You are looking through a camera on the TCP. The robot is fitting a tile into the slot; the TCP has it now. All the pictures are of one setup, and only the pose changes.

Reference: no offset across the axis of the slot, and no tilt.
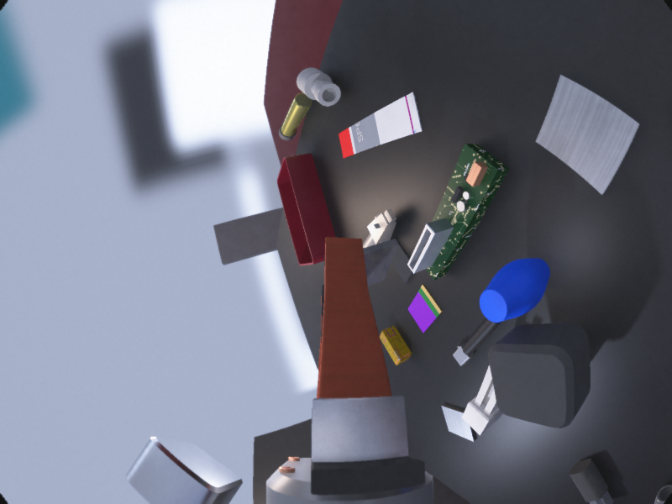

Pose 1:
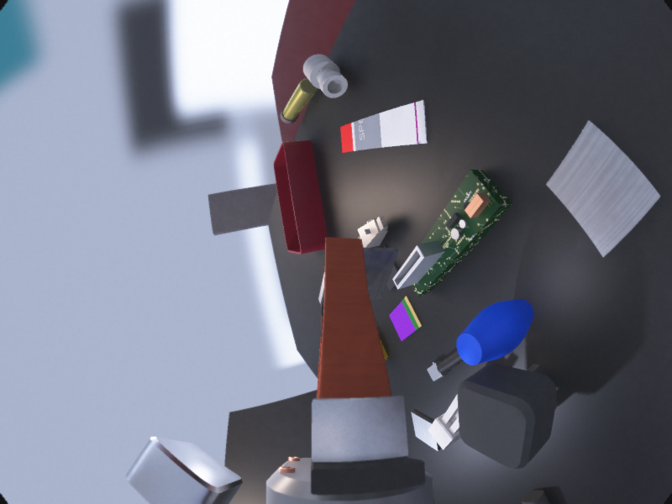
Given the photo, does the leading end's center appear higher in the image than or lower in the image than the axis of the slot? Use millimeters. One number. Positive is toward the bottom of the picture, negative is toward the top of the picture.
0

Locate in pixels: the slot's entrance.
(406, 269)

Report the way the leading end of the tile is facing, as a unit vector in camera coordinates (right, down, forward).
[0.93, 0.00, 0.37]

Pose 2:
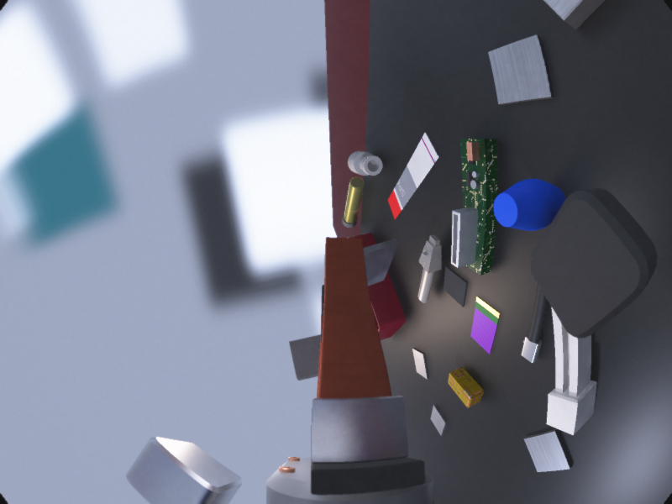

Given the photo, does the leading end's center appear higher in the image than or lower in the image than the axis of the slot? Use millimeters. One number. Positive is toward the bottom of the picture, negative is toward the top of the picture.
3

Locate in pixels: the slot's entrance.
(455, 239)

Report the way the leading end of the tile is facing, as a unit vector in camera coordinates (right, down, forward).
[0.91, -0.26, 0.32]

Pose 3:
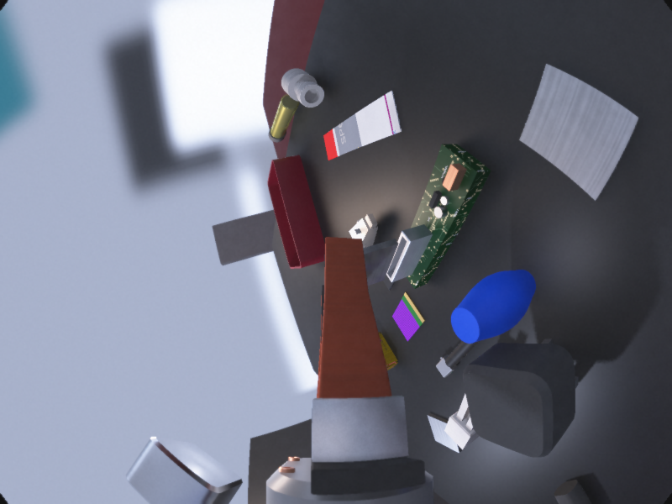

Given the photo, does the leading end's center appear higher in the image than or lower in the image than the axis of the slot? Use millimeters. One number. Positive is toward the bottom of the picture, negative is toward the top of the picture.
0

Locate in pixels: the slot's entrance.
(396, 259)

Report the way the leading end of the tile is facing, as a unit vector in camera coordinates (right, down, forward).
[0.91, -0.27, 0.32]

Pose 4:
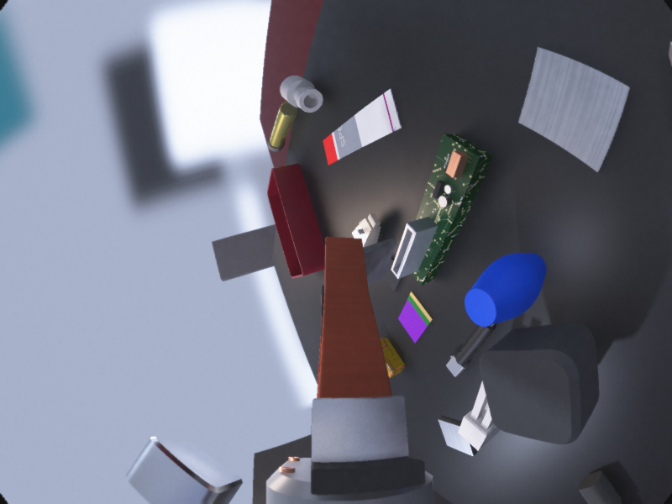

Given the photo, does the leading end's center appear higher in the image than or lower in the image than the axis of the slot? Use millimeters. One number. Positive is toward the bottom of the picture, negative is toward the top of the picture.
1

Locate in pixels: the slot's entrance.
(401, 253)

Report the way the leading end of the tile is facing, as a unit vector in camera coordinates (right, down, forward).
[0.88, -0.29, 0.38]

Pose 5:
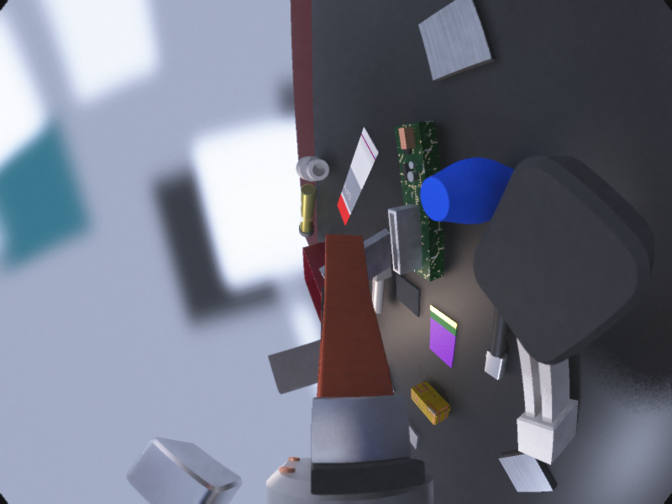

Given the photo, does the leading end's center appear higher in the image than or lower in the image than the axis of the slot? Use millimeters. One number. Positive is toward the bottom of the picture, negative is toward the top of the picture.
2

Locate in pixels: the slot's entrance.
(394, 243)

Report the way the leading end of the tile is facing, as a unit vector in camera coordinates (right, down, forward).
[0.85, -0.51, 0.11]

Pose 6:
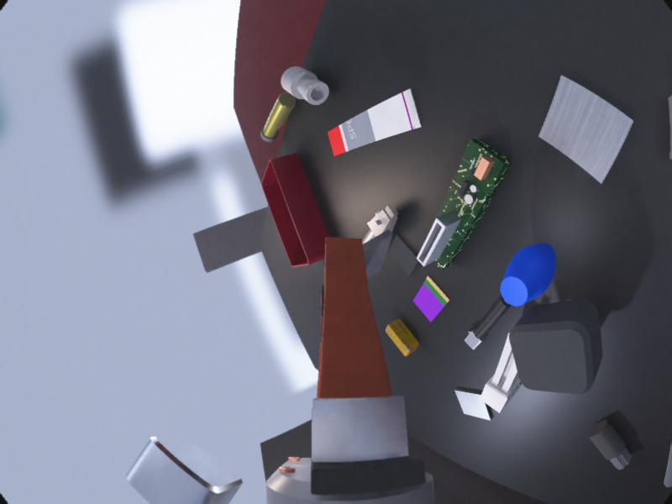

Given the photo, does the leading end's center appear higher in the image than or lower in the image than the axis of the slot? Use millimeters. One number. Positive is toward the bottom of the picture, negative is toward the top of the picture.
-8

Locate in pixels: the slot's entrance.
(429, 244)

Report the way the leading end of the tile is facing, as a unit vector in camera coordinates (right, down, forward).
[0.79, -0.43, 0.44]

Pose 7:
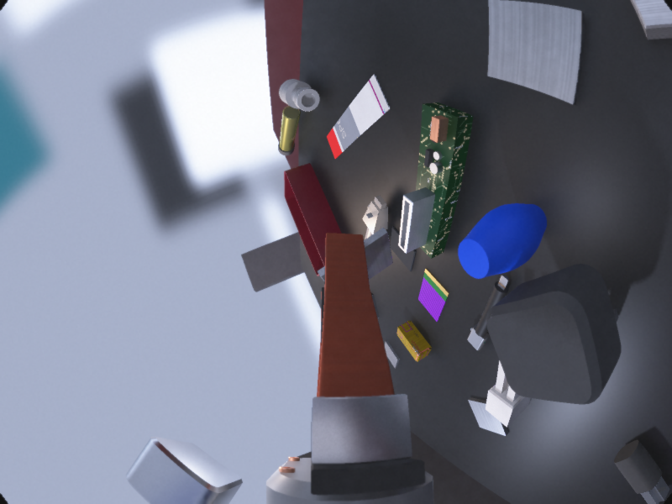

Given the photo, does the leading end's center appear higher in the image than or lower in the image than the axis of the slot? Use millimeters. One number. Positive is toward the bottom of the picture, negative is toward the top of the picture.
7

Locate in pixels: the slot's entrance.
(404, 226)

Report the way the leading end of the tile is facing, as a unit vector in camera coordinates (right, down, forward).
[0.83, -0.55, 0.05]
